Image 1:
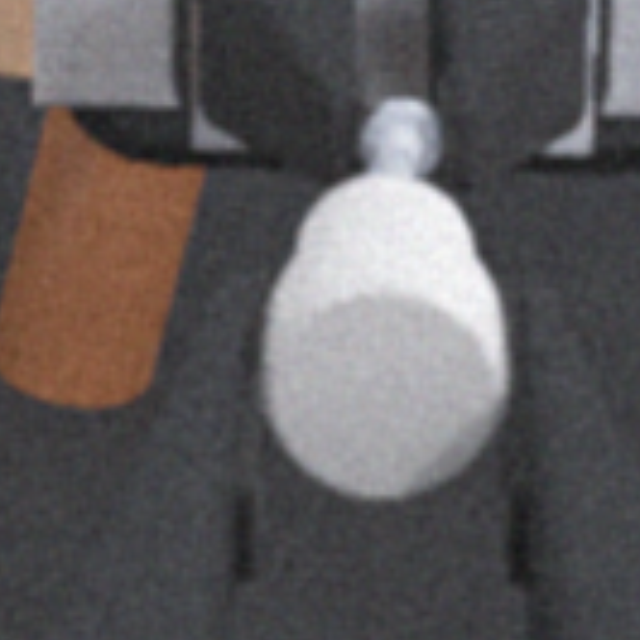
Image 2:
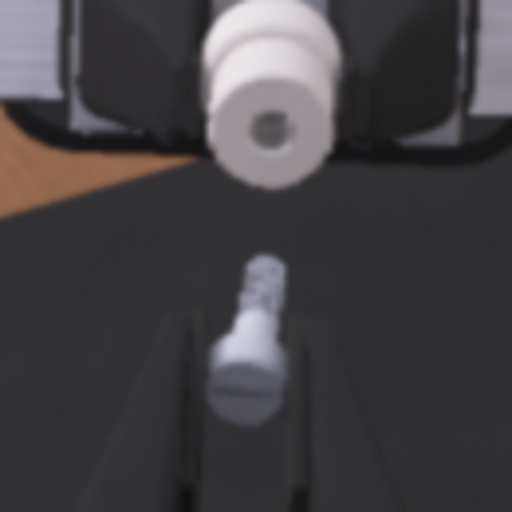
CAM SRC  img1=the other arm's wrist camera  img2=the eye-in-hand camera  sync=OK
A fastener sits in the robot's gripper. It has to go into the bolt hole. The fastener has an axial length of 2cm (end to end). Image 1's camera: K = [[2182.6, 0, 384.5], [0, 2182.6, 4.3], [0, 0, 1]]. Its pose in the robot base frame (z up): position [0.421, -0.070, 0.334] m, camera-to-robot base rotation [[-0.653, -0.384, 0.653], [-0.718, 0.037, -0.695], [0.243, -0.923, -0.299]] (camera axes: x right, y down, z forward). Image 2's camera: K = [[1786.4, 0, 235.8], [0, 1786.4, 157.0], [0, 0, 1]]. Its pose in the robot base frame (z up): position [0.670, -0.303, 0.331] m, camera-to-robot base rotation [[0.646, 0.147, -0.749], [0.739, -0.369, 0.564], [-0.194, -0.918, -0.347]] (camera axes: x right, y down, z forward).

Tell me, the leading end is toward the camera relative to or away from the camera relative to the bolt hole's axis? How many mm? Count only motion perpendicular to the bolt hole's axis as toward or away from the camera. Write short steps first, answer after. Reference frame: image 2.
Image 2: leading end at (266, 273), bolt hole at (271, 132)
Image 1: leading end at (385, 188), bolt hole at (384, 256)
Let g be the gap along the axis, d the offset away from image 2's camera, and s the offset to the right in image 2
s ≈ -0.3 mm
In image 2 it looks 13.7 mm out along the axis: 0.37 g + 0.93 d = 13.7
In image 1 it looks 6.1 mm out along the axis: 0.39 g - 0.92 d + 0.04 s = 6.1
Solving: g = 26.0 mm, d = 4.4 mm
Answer: 4.4 mm away
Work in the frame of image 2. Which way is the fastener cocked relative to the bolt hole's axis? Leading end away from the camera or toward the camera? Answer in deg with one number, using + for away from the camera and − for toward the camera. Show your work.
If it were straight, the fastener would be seen about 26° from end-on
It's seen about 33° from end-on
Its back end leans 33 - 26 = 7° away from the camera, so its leading end points toward the camera
Answer: -7
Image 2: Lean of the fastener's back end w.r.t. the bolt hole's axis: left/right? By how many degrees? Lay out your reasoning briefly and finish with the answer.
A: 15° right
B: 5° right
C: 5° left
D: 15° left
Leading end at (266, 273)
10 mm back along its center line: (255, 330)
If it were straight, that would be at (266, 321)
The difference has a component of 10.2 px left
At about 10.8 px/mm, that's 10.2 / 10.8 = 0.9 mm
Its back end leans asin(0.9 / 10) = 5° that way, so its leading end points right
Answer: C
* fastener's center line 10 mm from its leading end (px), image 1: (395, 161)
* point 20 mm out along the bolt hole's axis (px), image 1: (384, 166)
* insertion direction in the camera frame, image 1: [0.00, 0.28, -0.96]
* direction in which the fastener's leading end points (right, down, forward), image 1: [-0.09, 0.17, -0.98]
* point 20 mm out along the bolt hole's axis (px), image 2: (270, 206)
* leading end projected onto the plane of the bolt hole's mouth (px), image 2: (268, 169)
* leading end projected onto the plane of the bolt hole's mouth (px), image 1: (385, 308)
